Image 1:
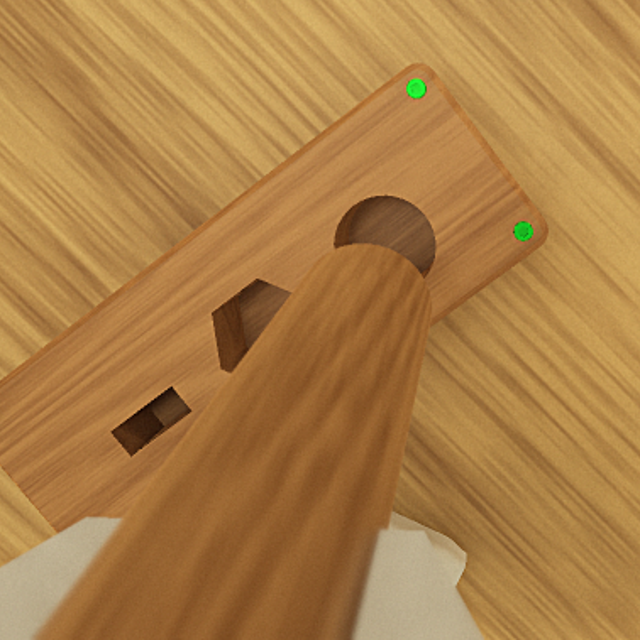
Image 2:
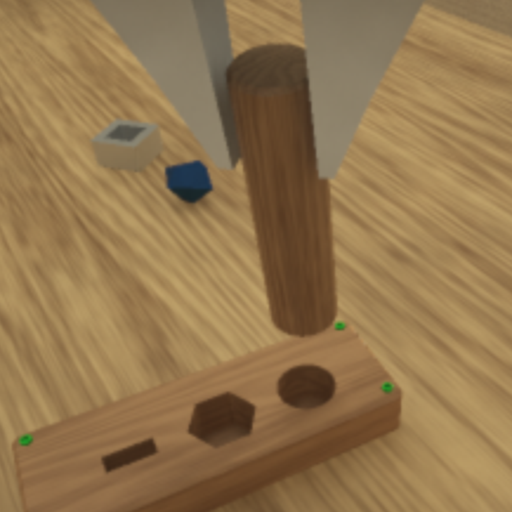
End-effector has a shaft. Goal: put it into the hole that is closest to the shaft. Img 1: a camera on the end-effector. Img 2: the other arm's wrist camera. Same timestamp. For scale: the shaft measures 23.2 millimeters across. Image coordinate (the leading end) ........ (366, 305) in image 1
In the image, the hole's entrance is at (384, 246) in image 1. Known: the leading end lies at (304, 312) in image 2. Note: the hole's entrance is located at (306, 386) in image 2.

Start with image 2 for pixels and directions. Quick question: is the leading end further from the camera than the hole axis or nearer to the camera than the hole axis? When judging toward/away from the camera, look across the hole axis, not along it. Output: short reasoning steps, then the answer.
Leading end at (304, 312), hole at (306, 386)
Gap along the axis ≈ 43.0 mm
Pushed straight in, it lands at (309, 395)
Its miss has a component of 9.6 px nearer to the camera
Scale that way ≈ 1.93 px/mm
Offset = 9.6 / 1.93 = 5.0 mm
=> Nearer

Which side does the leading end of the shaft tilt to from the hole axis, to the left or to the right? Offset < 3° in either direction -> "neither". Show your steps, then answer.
Leading end at (304, 312)
50 mm back along its center line: (290, 200)
If it were straight, that would be at (296, 186)
The difference has a component of 7.1 px to the left
At about 3.45 px/mm, that's 7.1 / 3.45 = 2.1 mm
Its tail end leans asin(2.1 / 50) = 2° that way, so its leading end points to the right
=> neither

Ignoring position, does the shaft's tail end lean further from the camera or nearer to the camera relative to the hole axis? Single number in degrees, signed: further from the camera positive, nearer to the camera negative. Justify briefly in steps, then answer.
If it were straight, the shaft would be seen about 48° from end-on
It's seen about 41° from end-on
Its tail end leans 48 - 41 = 7° nearer to the camera, so its leading end points further from the camera
=> -7

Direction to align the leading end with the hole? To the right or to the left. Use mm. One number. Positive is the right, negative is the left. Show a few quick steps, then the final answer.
Leading end at (304, 312), hole at (306, 386)
Gap along the axis ≈ 43.0 mm
Pushed straight in, it lands at (309, 395)
Its miss has a component of 2.5 px to the right
Scale that way ≈ 2.56 px/mm
Offset = 2.5 / 2.56 = 1.0 mm
=> -1.0
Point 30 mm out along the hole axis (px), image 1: (364, 267)
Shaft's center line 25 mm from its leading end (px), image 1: (339, 364)
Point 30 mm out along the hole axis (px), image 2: (302, 330)
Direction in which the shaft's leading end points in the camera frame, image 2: [0.04, 0.65, 0.76]
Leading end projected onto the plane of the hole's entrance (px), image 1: (394, 266)
